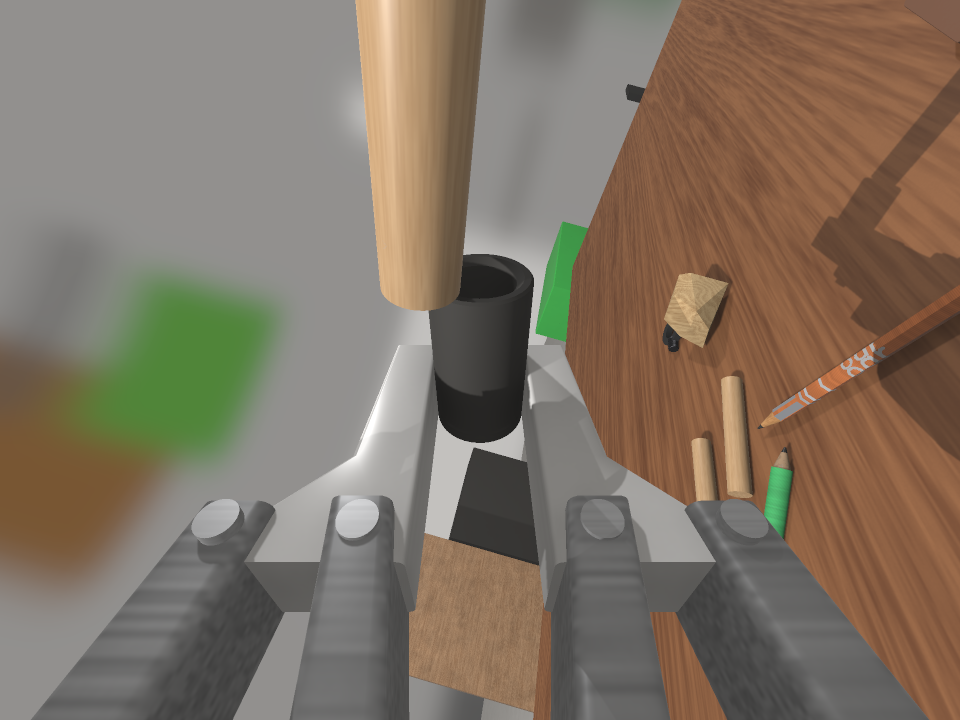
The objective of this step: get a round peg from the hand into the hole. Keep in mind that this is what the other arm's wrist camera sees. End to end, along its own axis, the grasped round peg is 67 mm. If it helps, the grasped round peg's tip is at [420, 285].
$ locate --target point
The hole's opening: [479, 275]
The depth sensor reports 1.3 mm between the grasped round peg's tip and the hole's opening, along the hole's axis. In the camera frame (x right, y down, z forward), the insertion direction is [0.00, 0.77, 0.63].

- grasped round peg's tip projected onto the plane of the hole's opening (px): [421, 294]
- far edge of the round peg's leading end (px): [422, 263]
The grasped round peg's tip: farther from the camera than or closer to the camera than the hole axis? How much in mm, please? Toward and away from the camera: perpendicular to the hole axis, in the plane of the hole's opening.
5 mm closer
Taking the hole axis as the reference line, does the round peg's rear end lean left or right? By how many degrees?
6° right
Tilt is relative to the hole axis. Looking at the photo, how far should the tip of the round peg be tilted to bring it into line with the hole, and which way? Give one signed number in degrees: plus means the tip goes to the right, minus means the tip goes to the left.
6°
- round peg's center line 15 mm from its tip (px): [421, 172]
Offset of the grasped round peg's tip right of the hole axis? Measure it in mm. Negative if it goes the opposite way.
-8
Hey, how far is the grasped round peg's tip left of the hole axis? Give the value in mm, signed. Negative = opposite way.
8
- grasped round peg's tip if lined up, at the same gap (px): [479, 267]
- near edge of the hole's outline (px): [483, 294]
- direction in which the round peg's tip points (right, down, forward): [-0.11, 0.69, 0.72]
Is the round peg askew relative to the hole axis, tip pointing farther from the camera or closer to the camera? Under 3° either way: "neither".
farther
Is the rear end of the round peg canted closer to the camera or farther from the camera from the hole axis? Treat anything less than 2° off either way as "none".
closer
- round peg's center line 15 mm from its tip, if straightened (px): [408, 166]
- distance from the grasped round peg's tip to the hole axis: 10 mm
